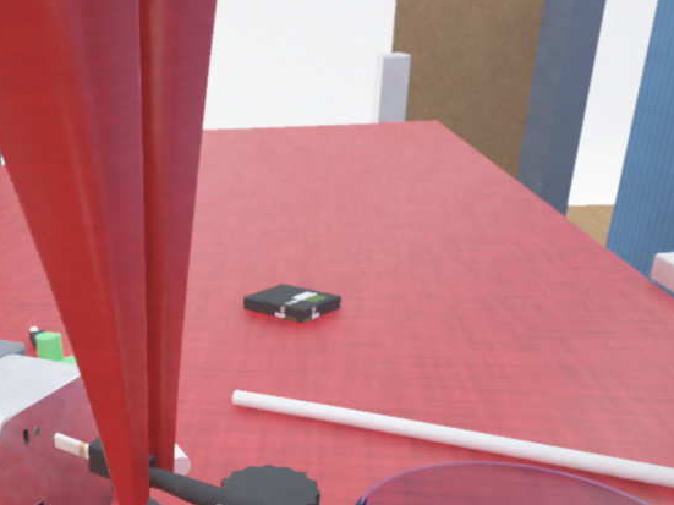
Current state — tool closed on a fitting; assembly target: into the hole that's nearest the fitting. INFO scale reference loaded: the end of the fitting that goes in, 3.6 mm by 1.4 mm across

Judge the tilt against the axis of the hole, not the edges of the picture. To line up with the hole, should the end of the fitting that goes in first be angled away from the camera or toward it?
away
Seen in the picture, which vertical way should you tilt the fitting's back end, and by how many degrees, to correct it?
Up, 6°
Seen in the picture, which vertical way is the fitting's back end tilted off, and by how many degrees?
Down, 6°
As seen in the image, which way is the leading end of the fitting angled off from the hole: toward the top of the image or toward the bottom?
top
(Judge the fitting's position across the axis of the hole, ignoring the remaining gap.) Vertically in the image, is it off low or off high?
High
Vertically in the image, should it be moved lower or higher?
Lower
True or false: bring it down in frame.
True
